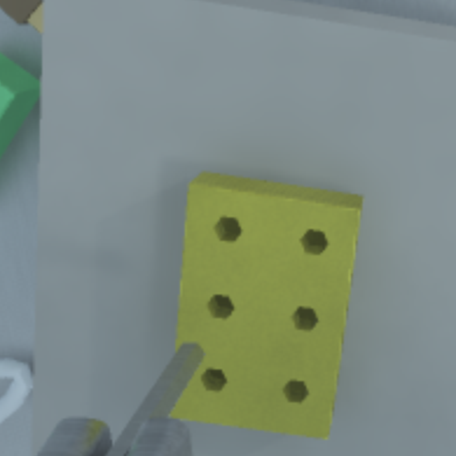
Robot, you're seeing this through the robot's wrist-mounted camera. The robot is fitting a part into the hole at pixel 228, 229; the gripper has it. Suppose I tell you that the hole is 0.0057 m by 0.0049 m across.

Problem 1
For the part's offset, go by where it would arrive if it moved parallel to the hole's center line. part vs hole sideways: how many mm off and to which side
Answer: 3.5 mm, left
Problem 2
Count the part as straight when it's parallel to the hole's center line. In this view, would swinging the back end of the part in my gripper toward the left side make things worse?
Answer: Yes
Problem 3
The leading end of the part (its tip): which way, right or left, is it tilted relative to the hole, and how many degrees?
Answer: Right, 3°
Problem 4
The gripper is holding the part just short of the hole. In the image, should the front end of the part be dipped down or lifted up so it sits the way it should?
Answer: down
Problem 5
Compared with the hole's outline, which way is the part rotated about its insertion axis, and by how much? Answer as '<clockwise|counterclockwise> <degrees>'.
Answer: counterclockwise 8
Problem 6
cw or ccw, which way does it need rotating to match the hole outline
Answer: cw
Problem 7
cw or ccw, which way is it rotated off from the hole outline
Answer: ccw
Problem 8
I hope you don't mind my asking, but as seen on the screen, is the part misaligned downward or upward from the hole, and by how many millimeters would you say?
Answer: Downward, 17.4 mm
